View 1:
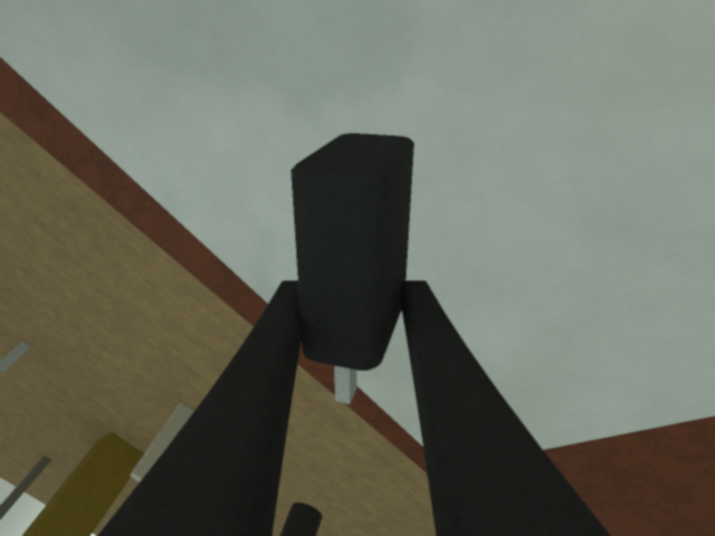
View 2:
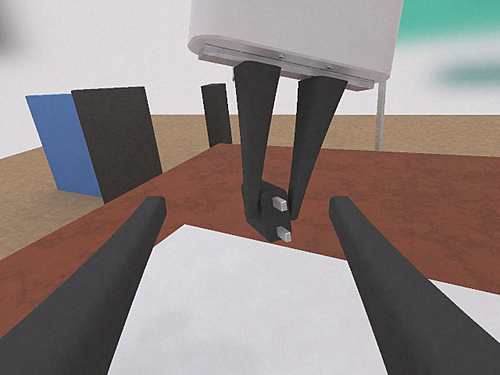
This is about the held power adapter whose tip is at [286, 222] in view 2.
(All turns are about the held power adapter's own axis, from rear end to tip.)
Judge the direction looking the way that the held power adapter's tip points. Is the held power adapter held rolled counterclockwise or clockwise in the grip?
clockwise
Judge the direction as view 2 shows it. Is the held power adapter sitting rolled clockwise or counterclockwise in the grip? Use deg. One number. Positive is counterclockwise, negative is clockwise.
+16.6
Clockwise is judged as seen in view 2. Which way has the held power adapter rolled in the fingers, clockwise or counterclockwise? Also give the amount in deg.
16.6° counterclockwise
